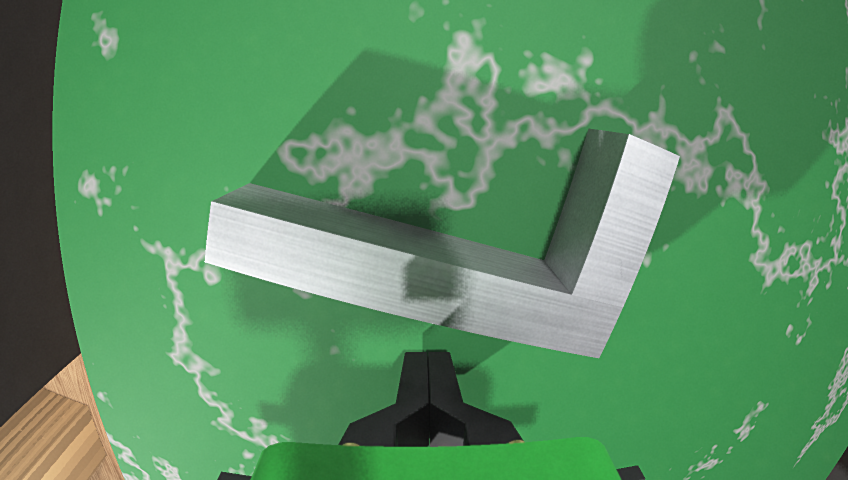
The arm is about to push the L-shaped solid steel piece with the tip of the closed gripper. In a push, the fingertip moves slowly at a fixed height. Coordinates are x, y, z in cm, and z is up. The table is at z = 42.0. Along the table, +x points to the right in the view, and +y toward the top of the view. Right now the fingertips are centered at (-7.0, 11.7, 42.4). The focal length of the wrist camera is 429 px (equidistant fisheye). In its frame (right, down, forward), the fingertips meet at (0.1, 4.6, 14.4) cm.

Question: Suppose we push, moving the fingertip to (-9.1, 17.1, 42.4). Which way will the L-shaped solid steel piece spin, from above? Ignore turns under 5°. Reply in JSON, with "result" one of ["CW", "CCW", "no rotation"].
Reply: {"result": "CW"}
